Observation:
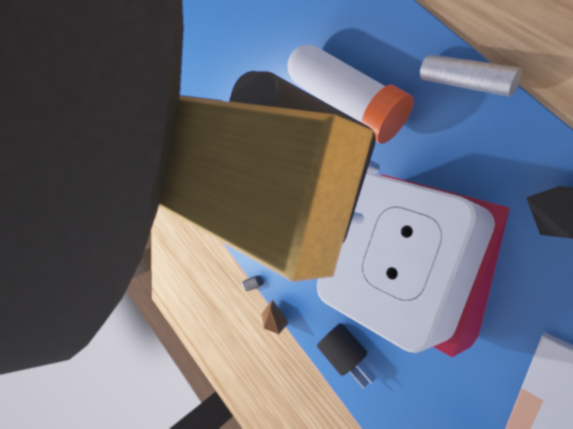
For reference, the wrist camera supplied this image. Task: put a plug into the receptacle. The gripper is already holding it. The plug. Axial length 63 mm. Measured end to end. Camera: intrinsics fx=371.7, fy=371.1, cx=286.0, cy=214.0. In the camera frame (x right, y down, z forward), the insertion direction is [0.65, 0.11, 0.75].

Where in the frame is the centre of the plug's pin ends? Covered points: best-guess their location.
x=367, y=193
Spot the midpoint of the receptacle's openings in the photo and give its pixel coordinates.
x=399, y=252
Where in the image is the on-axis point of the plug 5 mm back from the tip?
x=360, y=191
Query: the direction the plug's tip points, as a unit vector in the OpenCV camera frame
[0.67, 0.10, 0.74]
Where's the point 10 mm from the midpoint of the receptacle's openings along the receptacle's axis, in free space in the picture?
x=388, y=251
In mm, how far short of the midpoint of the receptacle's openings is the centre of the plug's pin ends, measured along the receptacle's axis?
32 mm
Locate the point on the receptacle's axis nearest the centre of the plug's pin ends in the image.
x=361, y=249
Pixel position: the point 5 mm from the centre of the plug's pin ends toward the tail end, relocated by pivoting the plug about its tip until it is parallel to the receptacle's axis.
x=360, y=191
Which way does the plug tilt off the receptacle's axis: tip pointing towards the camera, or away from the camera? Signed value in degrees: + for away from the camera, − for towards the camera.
-1
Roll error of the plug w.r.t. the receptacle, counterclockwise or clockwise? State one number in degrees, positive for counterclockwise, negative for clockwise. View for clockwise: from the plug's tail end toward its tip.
1
